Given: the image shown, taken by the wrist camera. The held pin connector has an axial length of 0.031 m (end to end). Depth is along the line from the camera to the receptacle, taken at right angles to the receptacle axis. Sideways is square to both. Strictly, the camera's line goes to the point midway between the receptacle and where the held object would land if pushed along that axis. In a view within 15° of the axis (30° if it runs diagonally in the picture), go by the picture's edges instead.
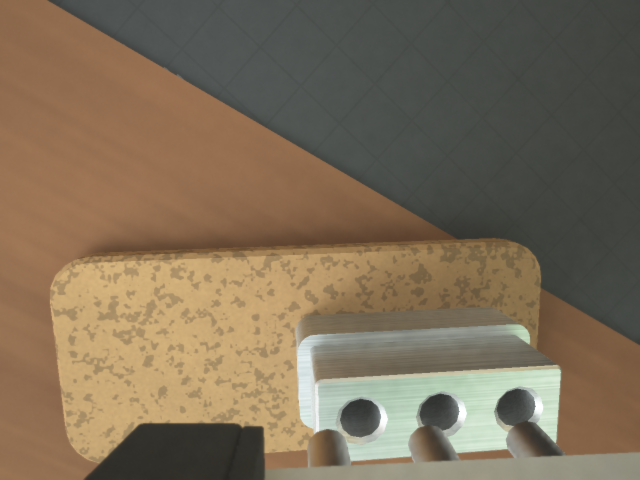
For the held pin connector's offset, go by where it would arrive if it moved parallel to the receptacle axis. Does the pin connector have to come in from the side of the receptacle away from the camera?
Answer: No
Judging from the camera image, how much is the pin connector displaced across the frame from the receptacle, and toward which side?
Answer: 3.4 mm toward the left
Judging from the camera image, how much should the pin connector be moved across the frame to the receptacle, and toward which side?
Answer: 3.4 mm toward the right
